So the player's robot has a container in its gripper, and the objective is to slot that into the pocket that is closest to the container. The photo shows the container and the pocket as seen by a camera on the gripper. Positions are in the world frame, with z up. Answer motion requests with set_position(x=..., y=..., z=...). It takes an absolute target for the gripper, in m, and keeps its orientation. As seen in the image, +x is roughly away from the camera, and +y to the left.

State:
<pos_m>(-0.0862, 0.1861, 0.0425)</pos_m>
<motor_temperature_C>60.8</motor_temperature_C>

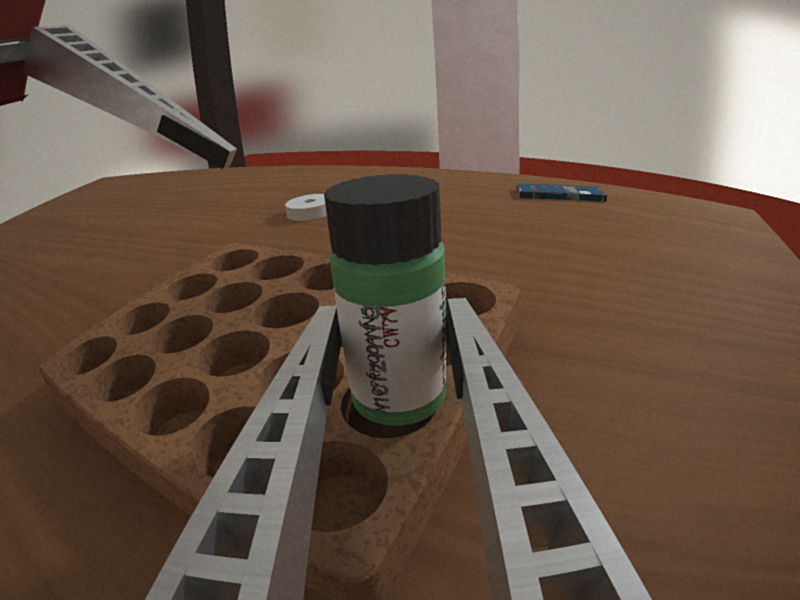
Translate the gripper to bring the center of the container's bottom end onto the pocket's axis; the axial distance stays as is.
set_position(x=-0.0876, y=0.1888, z=0.0425)
